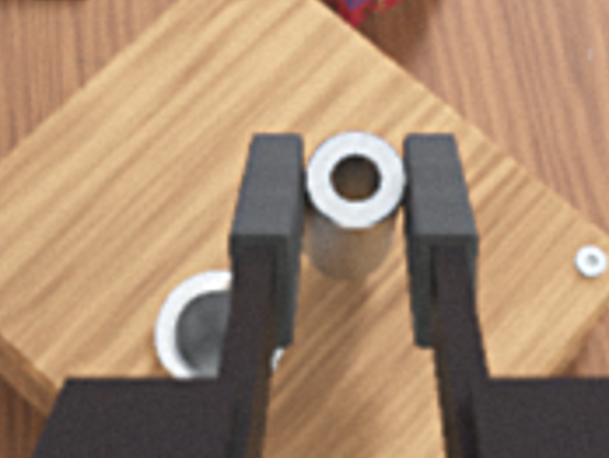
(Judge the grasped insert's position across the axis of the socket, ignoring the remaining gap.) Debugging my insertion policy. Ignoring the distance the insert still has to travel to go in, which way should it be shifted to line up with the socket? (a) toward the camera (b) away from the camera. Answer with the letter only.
a
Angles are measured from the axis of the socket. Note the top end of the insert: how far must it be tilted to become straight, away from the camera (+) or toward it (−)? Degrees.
5°
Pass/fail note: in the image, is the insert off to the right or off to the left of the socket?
Off to the right
